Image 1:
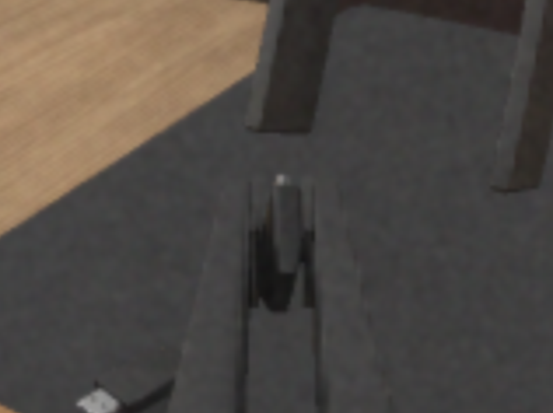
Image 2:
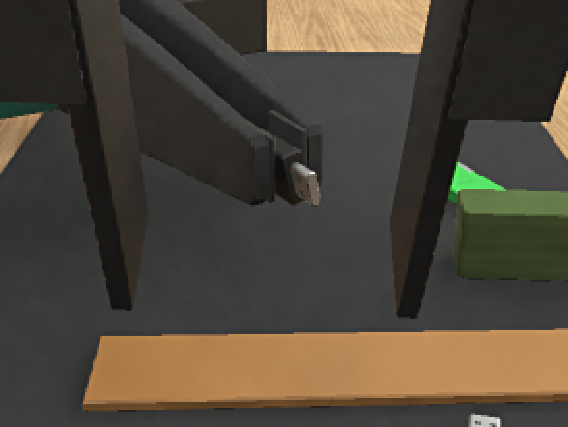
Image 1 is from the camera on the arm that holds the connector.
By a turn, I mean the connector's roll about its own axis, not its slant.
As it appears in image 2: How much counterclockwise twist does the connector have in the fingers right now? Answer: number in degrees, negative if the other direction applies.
12

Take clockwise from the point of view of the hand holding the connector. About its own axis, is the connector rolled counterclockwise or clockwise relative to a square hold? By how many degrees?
clockwise, 12 degrees

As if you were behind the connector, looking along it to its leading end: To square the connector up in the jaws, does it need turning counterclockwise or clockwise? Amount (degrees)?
counterclockwise, 12 degrees
